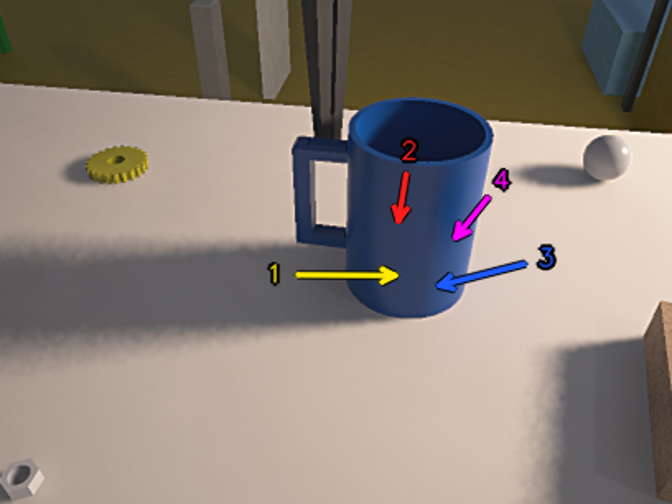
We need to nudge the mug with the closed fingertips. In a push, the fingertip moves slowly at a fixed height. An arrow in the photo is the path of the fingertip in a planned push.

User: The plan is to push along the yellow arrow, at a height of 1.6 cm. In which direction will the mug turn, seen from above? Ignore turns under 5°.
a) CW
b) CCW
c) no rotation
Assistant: b

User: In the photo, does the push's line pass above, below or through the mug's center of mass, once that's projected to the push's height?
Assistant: Below it

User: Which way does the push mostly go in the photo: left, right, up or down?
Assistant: right

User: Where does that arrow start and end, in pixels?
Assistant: From (297, 274) to (395, 275)
